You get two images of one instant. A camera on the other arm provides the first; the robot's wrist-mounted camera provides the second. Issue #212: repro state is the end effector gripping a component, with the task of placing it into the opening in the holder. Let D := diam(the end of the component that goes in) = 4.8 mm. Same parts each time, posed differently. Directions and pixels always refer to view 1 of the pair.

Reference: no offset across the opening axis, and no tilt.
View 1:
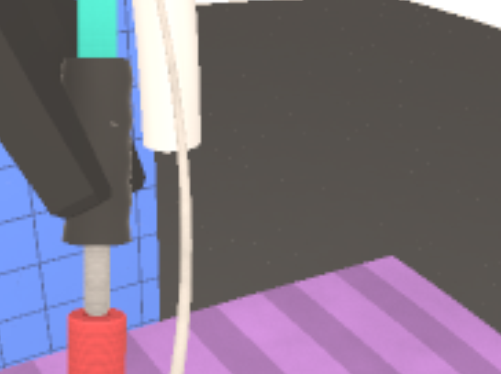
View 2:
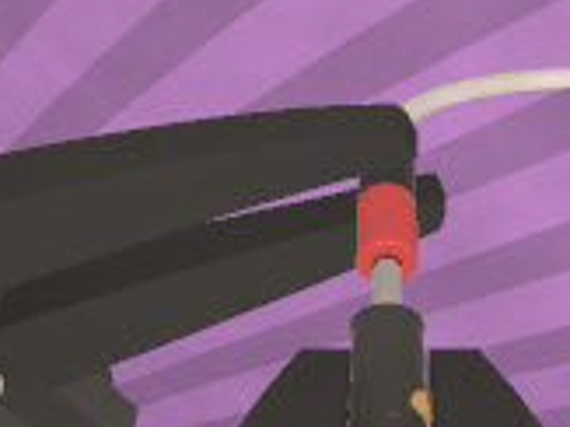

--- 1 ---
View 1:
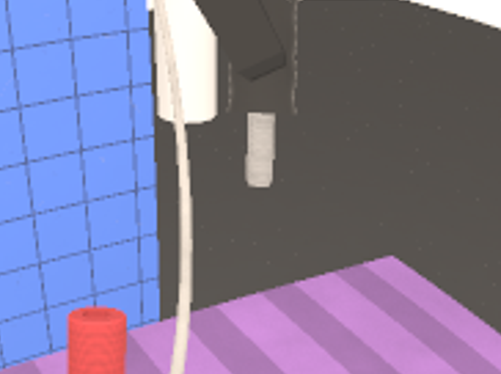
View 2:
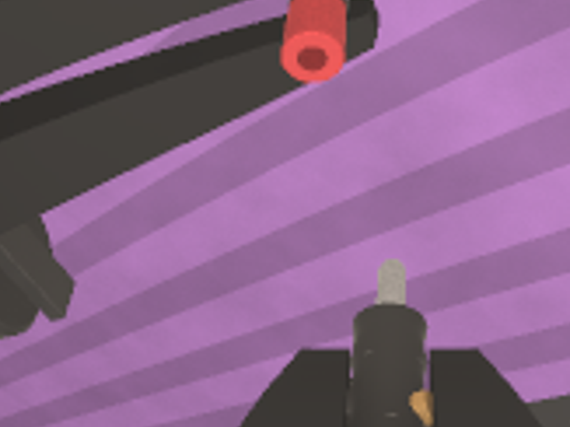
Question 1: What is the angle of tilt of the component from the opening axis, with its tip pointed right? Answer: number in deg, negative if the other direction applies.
0
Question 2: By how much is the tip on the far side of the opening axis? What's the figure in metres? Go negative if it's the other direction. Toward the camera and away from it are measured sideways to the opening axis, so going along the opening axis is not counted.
0.008
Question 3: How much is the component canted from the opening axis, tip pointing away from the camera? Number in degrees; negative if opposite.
2
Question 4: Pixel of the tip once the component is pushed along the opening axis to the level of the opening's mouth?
[251, 309]

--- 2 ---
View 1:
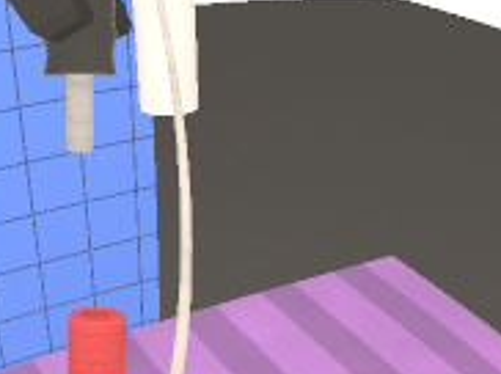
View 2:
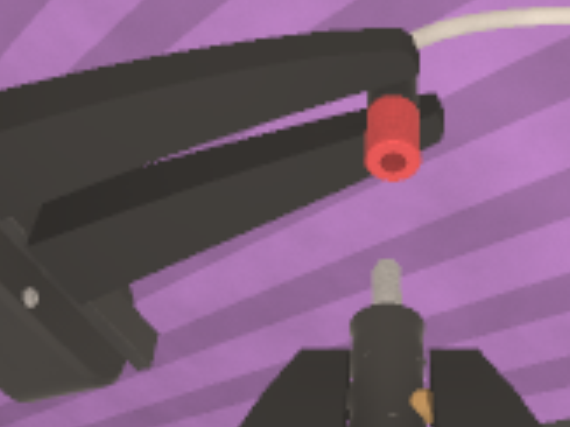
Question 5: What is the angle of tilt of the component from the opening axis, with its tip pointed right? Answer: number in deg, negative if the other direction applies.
0
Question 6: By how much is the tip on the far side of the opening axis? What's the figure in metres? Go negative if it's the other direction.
0.000
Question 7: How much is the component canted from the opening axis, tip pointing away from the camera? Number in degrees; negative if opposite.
0
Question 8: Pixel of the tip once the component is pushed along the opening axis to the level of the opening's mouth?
[80, 314]

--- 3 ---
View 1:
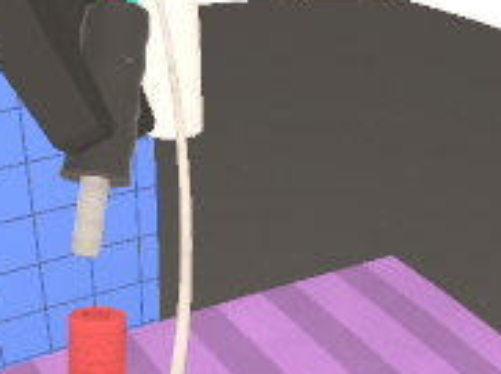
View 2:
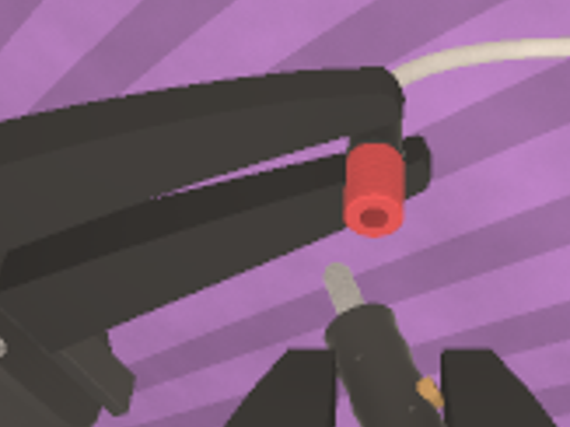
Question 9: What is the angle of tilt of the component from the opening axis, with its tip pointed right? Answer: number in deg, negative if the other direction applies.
-8
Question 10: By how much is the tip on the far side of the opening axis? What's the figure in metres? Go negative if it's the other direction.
-0.006
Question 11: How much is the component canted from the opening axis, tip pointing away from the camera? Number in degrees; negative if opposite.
-18
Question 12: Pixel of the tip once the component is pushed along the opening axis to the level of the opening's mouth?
[84, 324]
